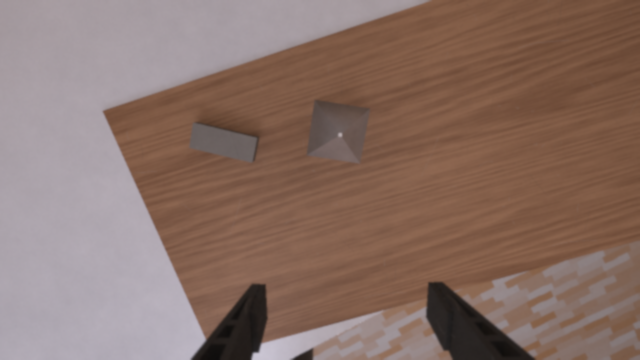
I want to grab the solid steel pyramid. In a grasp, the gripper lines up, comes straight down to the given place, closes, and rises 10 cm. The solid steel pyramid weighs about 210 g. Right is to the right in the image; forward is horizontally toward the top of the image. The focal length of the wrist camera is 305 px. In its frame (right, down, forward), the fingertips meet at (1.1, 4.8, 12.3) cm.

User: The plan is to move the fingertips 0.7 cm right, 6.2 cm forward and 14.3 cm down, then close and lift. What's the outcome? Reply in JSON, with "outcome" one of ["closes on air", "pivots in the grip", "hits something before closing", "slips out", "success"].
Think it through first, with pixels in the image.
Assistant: Open fingertips: (302, 127) and (381, 126)
Their height above the table: 1.7 cm
Way in: clear.
The fingers overlap it by 1.5 cm from their tips.
They meet a corner or a slope.
That's too steep for friction to hold.
Answer: {"outcome": "slips out"}
